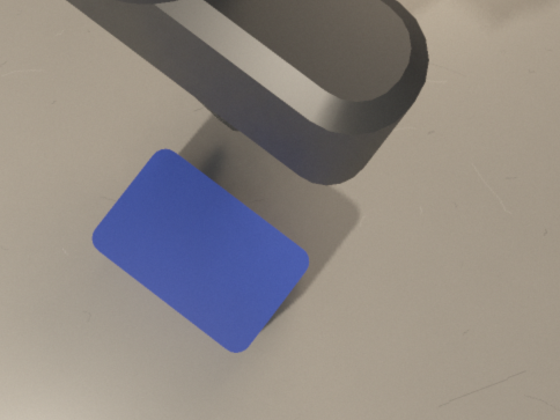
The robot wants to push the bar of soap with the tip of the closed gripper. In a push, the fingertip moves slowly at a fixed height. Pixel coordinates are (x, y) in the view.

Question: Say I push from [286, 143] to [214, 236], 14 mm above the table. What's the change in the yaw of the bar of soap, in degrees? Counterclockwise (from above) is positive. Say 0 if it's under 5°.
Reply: 0

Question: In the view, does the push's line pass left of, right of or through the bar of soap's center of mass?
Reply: Through it

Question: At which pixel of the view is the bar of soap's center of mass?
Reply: [205, 251]
